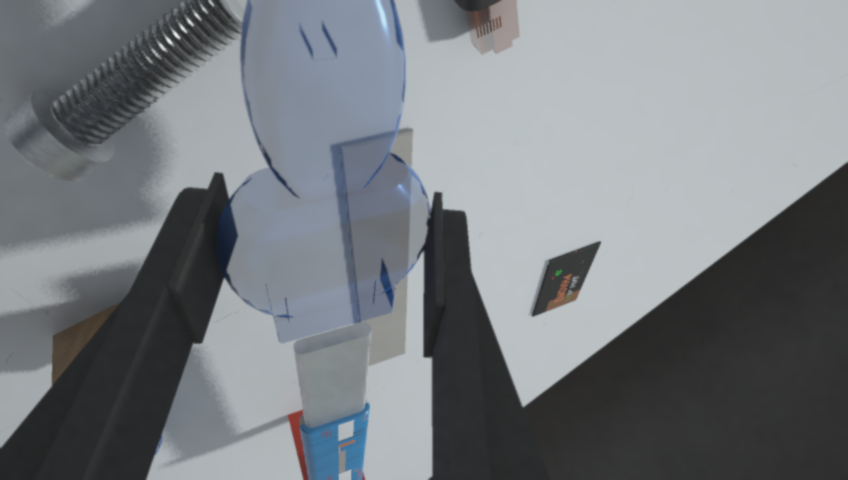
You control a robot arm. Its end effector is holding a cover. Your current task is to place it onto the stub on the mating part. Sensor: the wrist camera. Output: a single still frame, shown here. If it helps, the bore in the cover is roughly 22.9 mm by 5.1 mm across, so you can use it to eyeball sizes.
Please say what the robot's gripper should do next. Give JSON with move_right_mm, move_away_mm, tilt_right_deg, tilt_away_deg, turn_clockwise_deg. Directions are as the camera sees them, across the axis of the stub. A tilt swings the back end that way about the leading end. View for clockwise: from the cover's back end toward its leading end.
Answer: {"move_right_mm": 0.1, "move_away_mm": 0.0, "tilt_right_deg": 0, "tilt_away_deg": 0, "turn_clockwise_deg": 0}
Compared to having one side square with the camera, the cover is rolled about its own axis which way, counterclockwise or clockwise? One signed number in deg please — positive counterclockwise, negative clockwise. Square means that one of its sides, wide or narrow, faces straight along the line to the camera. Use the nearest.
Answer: 14
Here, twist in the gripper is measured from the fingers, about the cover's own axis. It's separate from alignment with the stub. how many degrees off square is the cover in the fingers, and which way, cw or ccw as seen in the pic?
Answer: 23° ccw
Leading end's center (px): [332, 309]
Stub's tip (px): [333, 337]
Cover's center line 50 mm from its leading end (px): [328, 166]
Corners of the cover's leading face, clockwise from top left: [269, 305], [378, 277], [393, 312], [279, 344]
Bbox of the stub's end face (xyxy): [292, 320, 373, 356]
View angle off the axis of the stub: 29°
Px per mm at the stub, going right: 3.6
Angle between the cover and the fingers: 89°
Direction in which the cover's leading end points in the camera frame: [-0.12, 0.64, 0.76]
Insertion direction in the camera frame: [-0.12, 0.64, 0.76]
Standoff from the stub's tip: 15.4 mm
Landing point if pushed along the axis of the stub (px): [332, 337]
